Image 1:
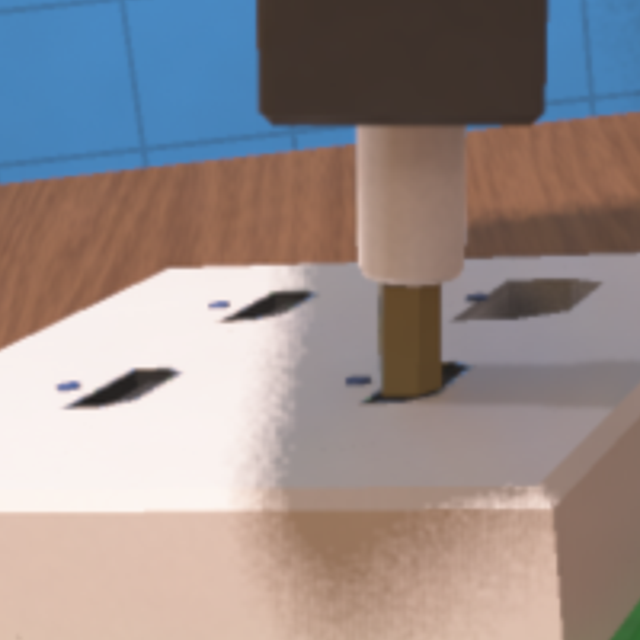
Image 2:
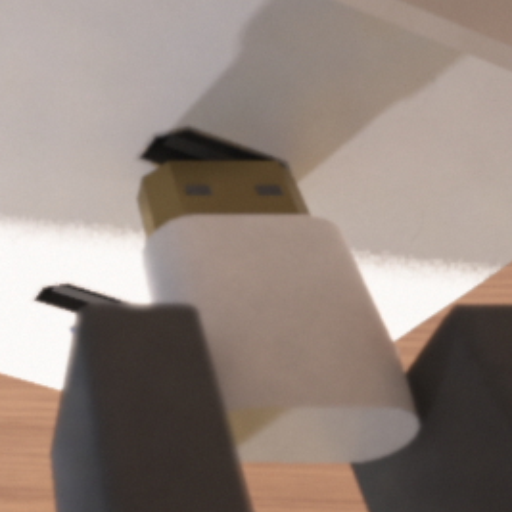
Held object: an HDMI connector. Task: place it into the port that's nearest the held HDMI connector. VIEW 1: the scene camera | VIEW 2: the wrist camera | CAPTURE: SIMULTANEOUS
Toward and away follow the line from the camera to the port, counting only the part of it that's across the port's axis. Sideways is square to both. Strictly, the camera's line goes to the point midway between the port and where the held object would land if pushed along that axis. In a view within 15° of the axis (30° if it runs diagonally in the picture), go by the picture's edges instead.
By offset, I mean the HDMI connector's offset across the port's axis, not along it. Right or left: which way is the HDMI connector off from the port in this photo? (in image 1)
It's off to the left.
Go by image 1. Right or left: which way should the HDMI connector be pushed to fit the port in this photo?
It should be pushed to the right.
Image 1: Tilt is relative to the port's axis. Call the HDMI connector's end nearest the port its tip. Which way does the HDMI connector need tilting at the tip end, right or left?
Right
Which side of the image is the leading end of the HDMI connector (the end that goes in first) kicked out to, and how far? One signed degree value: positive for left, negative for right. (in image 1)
5°
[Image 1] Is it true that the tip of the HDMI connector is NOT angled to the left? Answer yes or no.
no
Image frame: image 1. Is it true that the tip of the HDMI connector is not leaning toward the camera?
Yes
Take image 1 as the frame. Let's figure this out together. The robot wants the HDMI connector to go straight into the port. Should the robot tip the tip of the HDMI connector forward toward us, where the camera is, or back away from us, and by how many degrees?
Forward toward us, 7 degrees.
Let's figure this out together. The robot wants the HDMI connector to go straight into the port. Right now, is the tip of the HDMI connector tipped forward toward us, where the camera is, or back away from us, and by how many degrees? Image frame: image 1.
Back away from us, 7 degrees.
